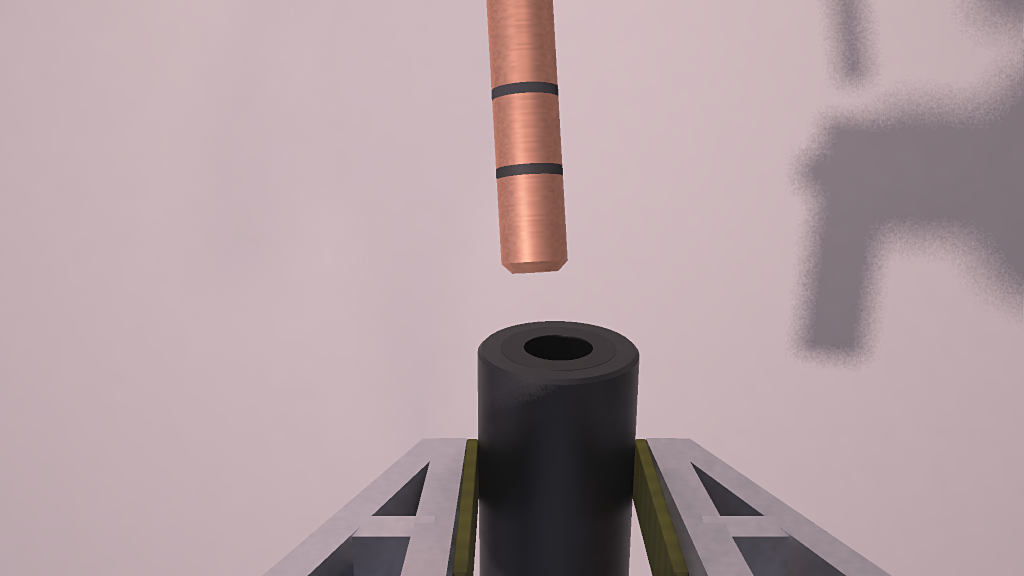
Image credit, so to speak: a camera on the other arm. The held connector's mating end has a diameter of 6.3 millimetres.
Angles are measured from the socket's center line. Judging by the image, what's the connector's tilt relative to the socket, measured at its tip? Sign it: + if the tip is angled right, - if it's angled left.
4.1°

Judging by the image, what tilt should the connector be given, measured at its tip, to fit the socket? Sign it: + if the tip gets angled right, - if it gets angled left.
-4.1°

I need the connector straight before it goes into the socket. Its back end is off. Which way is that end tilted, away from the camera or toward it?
Away from the camera.

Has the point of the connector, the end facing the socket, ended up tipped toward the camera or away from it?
Toward the camera

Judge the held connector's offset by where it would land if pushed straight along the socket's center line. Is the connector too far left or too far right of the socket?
left

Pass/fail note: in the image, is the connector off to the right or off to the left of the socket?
Off to the left
